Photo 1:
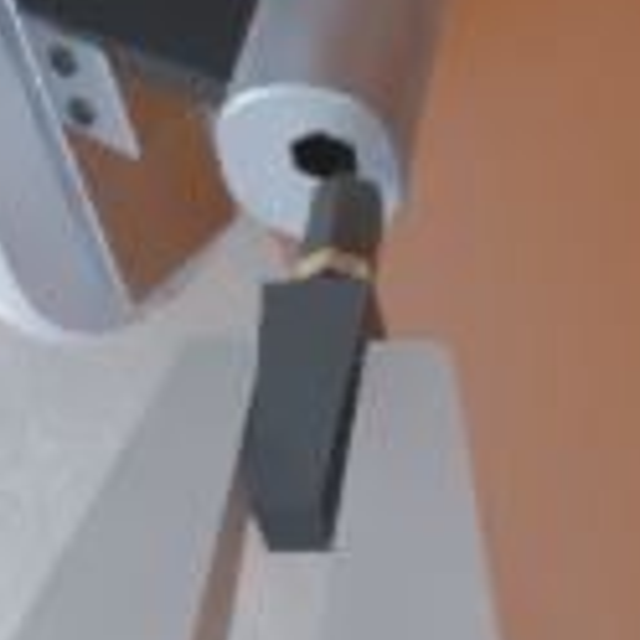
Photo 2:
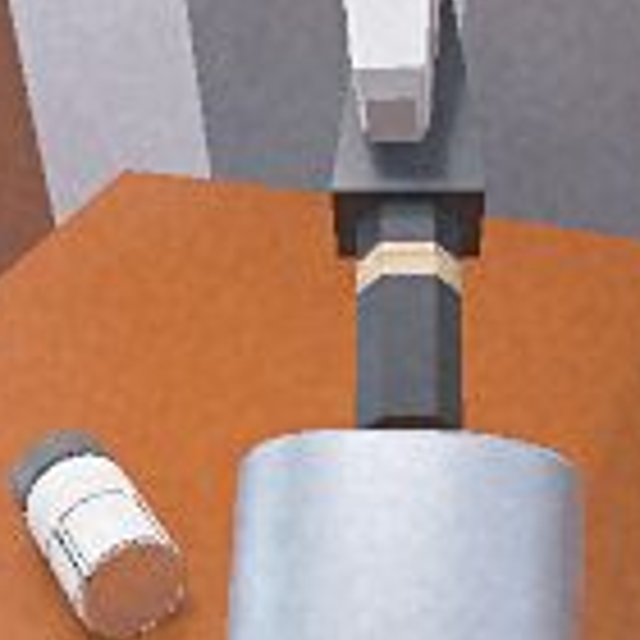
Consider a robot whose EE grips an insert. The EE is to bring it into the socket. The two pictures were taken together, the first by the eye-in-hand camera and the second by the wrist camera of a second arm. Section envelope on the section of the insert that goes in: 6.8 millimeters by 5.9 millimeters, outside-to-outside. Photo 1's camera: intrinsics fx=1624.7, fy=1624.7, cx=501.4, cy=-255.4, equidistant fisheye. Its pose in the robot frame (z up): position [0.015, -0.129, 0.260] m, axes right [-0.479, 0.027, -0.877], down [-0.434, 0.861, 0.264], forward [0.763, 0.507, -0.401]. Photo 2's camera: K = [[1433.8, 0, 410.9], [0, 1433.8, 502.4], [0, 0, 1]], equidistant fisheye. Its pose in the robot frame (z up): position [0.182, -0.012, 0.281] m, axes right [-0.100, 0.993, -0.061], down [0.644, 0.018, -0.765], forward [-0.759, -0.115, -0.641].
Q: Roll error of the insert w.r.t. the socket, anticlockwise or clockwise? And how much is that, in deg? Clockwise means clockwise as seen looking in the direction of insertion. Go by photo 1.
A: Anticlockwise, 4°

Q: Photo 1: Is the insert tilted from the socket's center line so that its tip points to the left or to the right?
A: Left

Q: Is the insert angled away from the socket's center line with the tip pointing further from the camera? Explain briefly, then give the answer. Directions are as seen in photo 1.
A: Tip at (350, 198)
30 mm back along its center line: (304, 460)
If it were straight, that would be at (283, 471)
The difference has a component of 14.8 px nearer to the camera
At about 6.79 px/mm, that's 14.8 / 6.79 = 2.2 mm
Its rear end leans asin(2.2 / 30) = 4° that way, so its tip points further from the camera
Final answer: Yes

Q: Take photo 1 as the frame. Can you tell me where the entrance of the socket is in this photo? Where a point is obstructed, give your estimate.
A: (323, 157)

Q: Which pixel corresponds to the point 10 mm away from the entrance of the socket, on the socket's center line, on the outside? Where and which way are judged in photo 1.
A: (302, 237)

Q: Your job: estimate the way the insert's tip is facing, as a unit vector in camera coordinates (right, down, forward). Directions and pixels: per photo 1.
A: [0.05, -0.46, 0.89]

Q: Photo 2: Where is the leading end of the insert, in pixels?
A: (409, 433)

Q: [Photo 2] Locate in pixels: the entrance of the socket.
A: (385, 479)

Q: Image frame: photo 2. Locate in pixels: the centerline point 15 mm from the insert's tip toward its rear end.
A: (408, 226)

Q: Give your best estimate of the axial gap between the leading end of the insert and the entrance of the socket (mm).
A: 4.0 mm

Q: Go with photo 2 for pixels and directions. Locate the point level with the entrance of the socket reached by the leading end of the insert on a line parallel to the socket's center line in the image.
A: (406, 493)

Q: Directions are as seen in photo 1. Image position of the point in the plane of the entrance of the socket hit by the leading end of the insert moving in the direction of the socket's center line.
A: (357, 167)

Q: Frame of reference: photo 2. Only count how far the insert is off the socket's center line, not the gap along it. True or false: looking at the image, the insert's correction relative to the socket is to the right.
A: False

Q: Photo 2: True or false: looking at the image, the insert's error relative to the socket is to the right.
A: True
